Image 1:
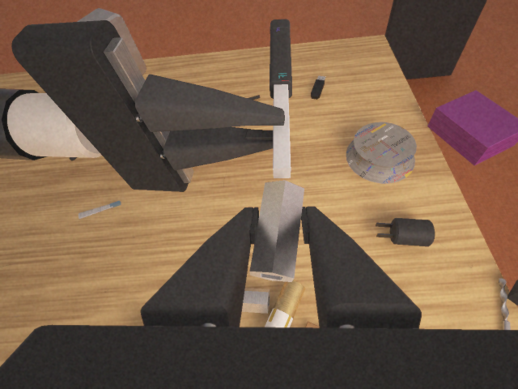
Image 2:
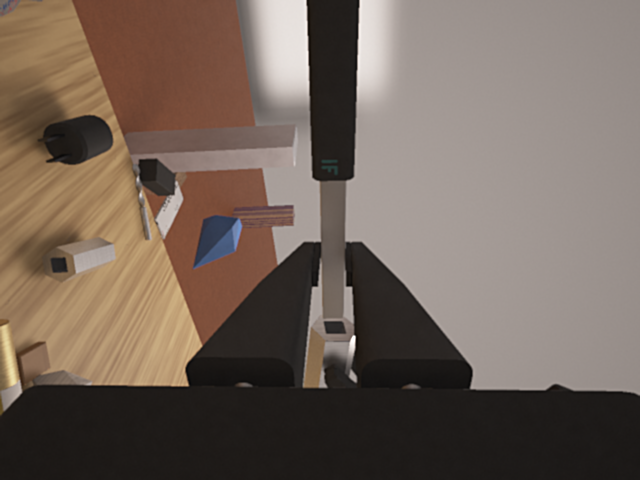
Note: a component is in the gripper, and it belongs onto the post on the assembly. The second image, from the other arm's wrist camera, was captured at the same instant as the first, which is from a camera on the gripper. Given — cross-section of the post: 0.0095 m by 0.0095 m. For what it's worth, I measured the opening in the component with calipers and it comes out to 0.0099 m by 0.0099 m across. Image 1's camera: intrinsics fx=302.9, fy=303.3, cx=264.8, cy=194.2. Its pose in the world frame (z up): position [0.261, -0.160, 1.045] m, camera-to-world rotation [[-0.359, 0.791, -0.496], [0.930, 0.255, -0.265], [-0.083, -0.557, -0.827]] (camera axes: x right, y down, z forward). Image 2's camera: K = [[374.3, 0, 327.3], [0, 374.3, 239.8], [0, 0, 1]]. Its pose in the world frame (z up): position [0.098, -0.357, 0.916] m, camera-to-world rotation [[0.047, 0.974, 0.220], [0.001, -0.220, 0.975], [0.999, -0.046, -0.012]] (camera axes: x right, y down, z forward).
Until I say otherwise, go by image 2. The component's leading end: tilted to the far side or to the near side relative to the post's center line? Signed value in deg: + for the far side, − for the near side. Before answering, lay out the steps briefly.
Leading end at (334, 327)
30 mm back along its center line: (327, 375)
If it were straight, that would be at (334, 369)
The difference has a component of 7.4 px to the near side
At about 1.63 px/mm, that's 7.4 / 1.63 = 4.5 mm
Its back end leans asin(4.5 / 30) = 9° that way, so its leading end points to the far side
Answer: 9

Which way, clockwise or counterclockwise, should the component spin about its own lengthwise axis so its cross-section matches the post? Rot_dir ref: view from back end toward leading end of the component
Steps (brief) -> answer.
Across its leading end, its midline runs from (312, 327) to (356, 327)
Matched to the post, that would run from (312, 325) to (357, 328)
So it's rolled about 5° clockwise
Answer: Counterclockwise

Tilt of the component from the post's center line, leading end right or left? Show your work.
Leading end at (334, 327)
30 mm back along its center line: (327, 375)
If it were straight, that would be at (334, 369)
The difference has a component of 7.1 px left
At about 1.95 px/mm, that's 7.1 / 1.95 = 3.6 mm
Its back end leans asin(3.6 / 30) = 7° that way, so its leading end points right
Answer: Right
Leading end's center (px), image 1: (283, 189)
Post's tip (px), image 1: (281, 173)
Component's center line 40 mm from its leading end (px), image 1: (272, 266)
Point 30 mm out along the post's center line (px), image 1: (282, 223)
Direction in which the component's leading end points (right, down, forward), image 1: [0.15, -0.90, 0.40]
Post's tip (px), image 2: (332, 311)
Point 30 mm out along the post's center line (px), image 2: (332, 355)
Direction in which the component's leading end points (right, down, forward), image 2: [0.12, -0.91, -0.40]
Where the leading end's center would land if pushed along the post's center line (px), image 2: (334, 309)
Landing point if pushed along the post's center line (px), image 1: (283, 172)

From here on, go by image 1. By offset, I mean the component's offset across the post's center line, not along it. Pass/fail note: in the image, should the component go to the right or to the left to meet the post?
To the left

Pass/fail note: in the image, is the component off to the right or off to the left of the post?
Off to the right
